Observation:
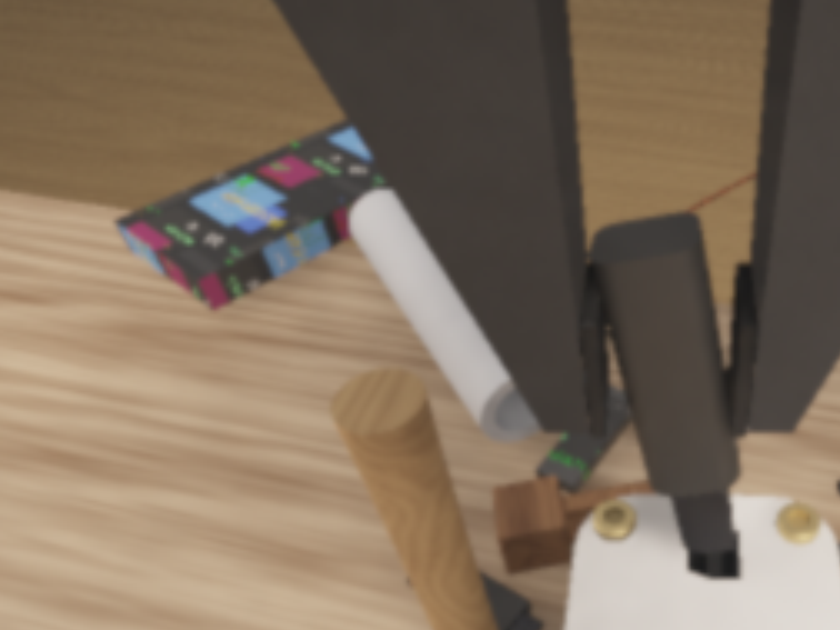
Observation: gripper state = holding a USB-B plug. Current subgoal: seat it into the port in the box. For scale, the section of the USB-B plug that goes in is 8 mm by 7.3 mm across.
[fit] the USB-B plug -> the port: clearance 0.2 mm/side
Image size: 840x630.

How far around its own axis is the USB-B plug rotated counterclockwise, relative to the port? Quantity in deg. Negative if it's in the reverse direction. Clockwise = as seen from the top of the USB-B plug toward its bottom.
1
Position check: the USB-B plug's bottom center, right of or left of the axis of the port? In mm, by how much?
0.9 mm left
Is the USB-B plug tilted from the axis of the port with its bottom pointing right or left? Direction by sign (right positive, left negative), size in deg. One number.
11
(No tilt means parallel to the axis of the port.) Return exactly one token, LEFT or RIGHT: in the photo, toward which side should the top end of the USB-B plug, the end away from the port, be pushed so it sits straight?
RIGHT
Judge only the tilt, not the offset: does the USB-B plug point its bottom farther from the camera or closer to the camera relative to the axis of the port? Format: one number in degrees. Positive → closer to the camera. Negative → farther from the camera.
8
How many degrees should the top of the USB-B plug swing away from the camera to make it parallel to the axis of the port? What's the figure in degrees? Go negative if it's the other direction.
-8
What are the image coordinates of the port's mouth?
(713, 553)
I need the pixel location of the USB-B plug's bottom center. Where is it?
(708, 531)
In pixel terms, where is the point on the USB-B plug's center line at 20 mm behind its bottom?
(685, 422)
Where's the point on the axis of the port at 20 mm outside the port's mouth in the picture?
(720, 466)
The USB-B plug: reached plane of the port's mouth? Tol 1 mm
No
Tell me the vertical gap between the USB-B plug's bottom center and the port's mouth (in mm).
5.2
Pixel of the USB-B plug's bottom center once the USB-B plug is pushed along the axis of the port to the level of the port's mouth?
(707, 552)
